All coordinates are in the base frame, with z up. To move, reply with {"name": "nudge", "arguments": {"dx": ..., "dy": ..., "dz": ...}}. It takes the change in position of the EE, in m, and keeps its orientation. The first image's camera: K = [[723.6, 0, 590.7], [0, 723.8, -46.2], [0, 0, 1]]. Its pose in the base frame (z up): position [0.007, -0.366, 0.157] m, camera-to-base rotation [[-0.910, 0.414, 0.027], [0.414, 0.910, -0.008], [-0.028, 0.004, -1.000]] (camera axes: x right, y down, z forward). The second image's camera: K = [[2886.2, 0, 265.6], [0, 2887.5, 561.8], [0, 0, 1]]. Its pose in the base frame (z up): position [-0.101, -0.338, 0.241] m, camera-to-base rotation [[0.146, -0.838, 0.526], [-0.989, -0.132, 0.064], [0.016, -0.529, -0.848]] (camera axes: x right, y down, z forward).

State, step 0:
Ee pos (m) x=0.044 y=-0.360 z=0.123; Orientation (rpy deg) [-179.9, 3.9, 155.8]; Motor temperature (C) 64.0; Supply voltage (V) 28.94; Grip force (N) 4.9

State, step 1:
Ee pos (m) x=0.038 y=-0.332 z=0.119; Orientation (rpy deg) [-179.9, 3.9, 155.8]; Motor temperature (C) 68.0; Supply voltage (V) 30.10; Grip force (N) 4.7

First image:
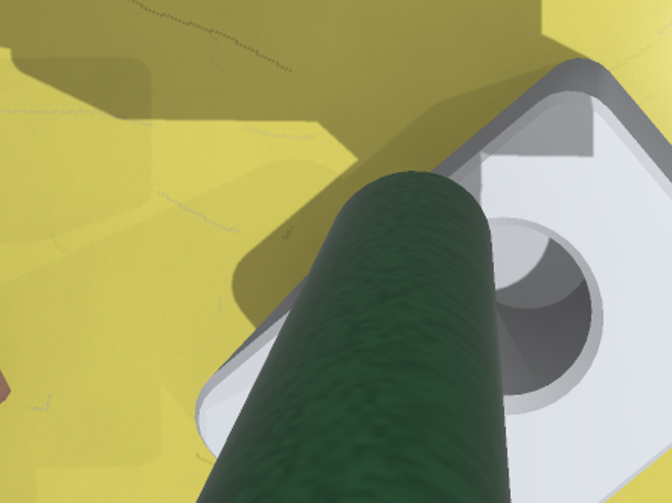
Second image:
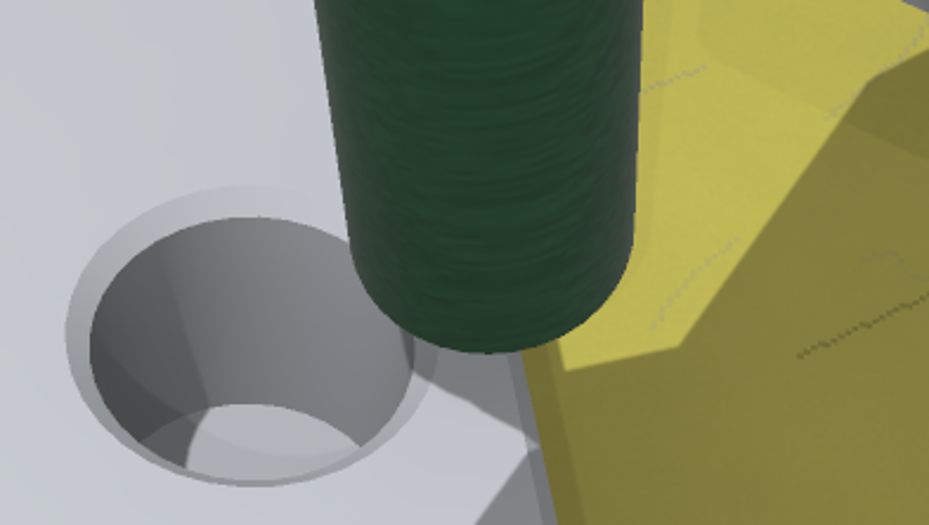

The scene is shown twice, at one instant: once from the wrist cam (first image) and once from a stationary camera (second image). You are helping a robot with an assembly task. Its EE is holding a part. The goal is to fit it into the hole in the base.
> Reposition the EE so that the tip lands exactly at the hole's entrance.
{"name": "nudge", "arguments": {"dx": -0.004, "dy": 0.019, "dz": -0.013}}

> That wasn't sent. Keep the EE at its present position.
{"name": "nudge", "arguments": {"dx": 0.000, "dy": 0.000, "dz": 0.000}}

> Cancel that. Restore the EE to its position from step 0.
{"name": "nudge", "arguments": {"dx": 0.006, "dy": -0.028, "dz": 0.004}}

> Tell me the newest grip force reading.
4.7 N
